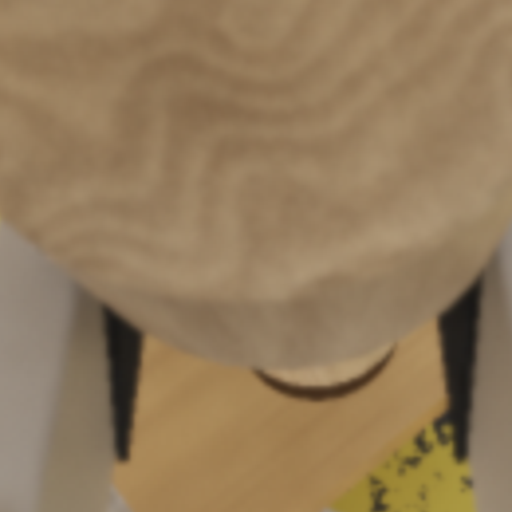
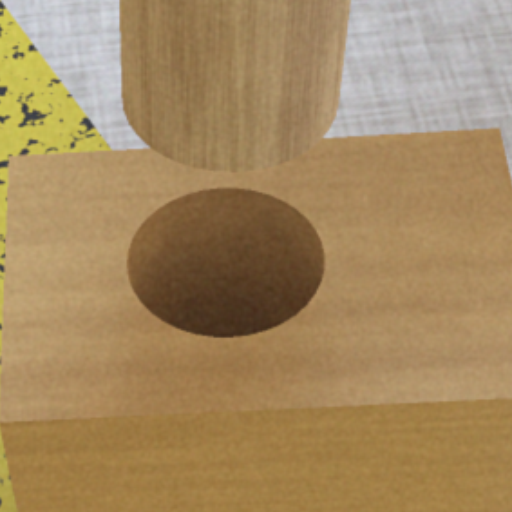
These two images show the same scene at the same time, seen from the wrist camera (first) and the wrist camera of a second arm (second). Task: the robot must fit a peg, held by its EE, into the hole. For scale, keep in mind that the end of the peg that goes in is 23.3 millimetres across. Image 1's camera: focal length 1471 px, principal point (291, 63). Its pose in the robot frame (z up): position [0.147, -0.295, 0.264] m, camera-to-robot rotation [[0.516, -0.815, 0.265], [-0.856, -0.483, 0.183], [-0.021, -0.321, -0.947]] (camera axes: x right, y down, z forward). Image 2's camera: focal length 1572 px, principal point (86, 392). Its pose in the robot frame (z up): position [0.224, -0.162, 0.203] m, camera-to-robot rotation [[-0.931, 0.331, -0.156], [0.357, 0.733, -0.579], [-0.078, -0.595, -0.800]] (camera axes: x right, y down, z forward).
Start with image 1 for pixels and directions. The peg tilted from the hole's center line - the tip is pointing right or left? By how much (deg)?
1 deg right
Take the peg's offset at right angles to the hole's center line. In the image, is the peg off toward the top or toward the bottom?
Bottom
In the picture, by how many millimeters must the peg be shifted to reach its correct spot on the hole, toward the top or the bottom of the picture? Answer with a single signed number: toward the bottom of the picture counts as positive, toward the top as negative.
-1.1 mm
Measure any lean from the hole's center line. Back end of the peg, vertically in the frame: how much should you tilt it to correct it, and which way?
2°, up
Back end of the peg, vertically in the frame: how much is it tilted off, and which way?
2°, down
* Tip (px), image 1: (314, 289)
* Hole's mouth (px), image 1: (316, 314)
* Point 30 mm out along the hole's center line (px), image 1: (315, 273)
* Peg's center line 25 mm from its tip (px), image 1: (308, 256)
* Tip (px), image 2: (229, 95)
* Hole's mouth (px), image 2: (225, 260)
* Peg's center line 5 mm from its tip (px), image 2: (231, 59)
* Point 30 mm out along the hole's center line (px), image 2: (223, 70)
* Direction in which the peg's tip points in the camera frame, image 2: [0.04, 0.61, 0.79]
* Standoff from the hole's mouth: 25.7 mm
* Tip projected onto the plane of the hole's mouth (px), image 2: (230, 254)
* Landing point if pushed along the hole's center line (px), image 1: (316, 321)
